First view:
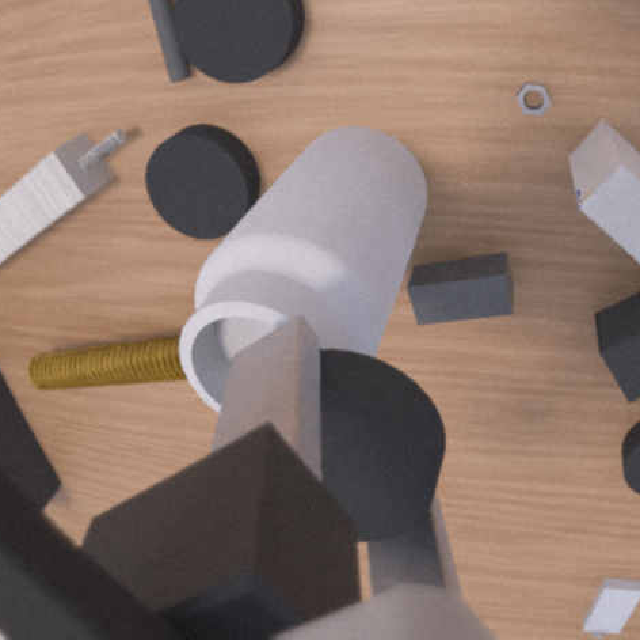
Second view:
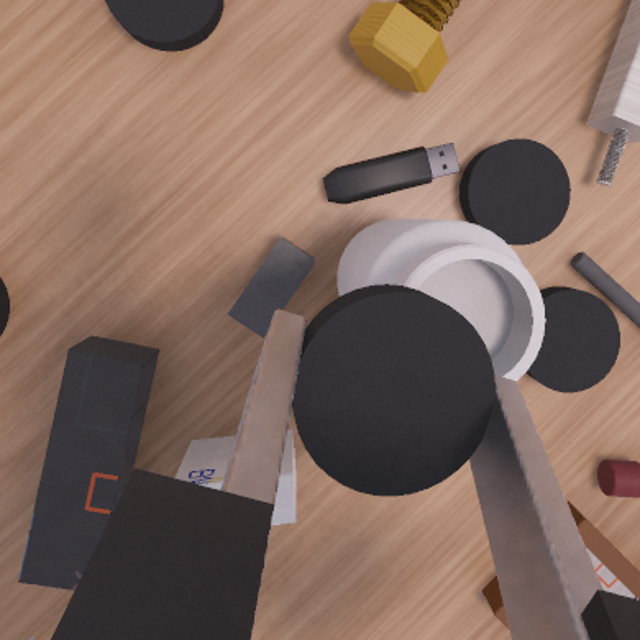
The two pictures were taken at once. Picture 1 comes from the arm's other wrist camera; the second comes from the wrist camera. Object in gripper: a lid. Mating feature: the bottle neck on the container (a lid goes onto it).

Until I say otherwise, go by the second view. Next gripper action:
Swing the lid's rear end 3° left, pivoting on its leading end. Move the lid 22.0 mm right and 10.6 mm toward the top of the picture. Then guide it straight on.
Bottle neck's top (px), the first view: (252, 373)
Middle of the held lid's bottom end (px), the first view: (348, 430)
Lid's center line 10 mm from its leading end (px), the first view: (334, 462)
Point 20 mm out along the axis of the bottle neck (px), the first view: (217, 434)
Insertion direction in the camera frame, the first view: [0.28, -0.53, 0.80]
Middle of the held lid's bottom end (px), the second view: (383, 377)
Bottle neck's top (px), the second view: (471, 323)
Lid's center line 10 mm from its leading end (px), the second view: (393, 390)
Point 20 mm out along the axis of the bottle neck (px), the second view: (499, 340)
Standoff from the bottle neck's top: 6.6 mm
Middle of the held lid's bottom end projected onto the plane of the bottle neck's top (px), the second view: (379, 369)
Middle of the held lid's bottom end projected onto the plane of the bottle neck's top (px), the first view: (356, 409)

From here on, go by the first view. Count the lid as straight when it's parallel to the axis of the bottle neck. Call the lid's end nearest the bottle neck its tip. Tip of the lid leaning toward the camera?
No

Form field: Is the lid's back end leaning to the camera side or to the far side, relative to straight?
The back end leans 2° to the camera side.

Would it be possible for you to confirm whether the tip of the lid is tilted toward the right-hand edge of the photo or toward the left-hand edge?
It is tilted toward the right-hand edge.

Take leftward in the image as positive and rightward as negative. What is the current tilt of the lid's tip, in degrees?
-3°
